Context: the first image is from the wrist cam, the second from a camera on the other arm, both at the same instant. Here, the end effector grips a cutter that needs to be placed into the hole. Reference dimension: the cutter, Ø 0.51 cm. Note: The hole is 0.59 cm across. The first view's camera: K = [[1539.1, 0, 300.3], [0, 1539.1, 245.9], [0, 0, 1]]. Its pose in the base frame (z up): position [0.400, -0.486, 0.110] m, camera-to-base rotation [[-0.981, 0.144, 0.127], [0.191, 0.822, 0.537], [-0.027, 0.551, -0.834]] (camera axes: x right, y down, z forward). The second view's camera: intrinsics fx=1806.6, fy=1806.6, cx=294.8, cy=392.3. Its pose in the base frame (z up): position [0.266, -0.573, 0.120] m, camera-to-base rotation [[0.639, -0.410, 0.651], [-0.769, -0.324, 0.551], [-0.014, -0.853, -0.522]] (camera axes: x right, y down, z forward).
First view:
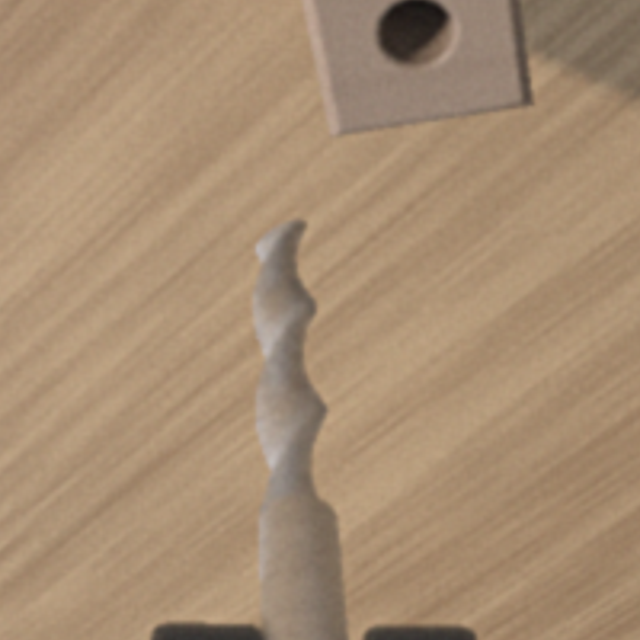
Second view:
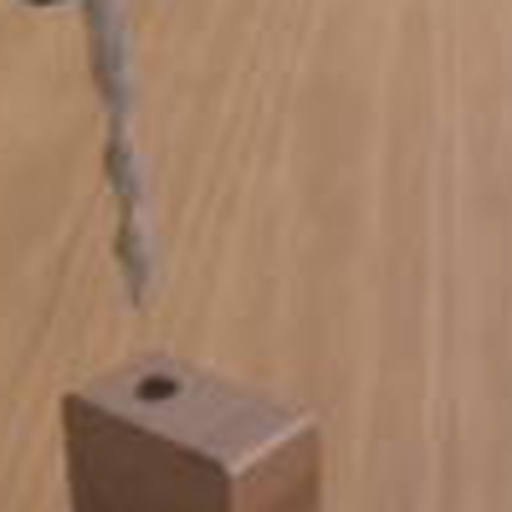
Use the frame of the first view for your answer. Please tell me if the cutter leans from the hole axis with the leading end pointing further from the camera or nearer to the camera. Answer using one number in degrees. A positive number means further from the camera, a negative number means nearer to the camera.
1

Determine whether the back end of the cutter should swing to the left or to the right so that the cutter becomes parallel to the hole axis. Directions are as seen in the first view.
Left

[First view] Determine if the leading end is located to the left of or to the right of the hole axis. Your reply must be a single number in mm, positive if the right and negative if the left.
-10.9

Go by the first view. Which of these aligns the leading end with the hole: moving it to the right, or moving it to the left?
Right

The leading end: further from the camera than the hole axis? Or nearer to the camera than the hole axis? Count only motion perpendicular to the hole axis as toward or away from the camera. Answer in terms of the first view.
Further

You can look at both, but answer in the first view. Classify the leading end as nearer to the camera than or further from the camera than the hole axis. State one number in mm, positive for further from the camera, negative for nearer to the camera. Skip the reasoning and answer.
18.1

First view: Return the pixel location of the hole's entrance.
[416, 33]

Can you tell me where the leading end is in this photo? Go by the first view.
[281, 237]

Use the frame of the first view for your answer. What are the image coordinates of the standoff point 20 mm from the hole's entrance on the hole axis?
[427, 162]

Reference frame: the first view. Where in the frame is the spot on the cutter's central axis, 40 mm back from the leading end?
[301, 581]

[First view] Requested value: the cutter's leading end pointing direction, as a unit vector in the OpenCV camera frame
[-0.04, -0.54, 0.84]

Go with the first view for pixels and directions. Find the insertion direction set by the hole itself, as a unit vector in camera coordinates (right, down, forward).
[0.03, -0.55, 0.83]

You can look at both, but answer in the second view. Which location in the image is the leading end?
[138, 298]

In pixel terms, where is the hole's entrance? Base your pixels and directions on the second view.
[153, 387]

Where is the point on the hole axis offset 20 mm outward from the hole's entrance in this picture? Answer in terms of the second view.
[144, 246]

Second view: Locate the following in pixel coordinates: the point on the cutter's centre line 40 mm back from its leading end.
[104, 23]

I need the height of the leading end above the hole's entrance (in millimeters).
1.6 mm

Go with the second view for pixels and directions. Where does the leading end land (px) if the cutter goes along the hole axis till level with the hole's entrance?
[139, 308]

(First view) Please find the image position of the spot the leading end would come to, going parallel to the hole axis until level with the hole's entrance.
[282, 227]

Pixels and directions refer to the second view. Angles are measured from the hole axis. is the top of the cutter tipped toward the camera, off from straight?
yes

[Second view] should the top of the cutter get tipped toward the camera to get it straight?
no
